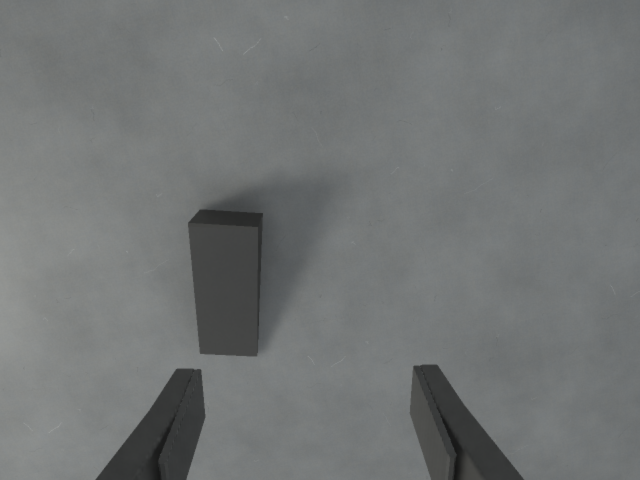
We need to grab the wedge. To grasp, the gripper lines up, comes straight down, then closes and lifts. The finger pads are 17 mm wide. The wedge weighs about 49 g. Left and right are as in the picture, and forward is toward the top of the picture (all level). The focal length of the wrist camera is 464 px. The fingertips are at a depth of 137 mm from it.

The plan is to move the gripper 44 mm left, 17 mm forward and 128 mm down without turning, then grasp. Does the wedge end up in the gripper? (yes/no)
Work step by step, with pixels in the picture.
Open fingertips: (169, 220) and (282, 219)
Their height above the table: 18 mm
Way in: clear.
The fingers overlap it by 11 mm from their tips.
Width at the pads: 36 mm
Once gripped, the pads press on it head-on.
Weight: about 49 g
Center of mass: (228, 272), 32 mm horizontally from the middle of where it's gripped
The pads can hold that.
Answer: yes

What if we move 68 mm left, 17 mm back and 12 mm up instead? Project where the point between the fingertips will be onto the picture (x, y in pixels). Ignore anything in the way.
(63, 474)
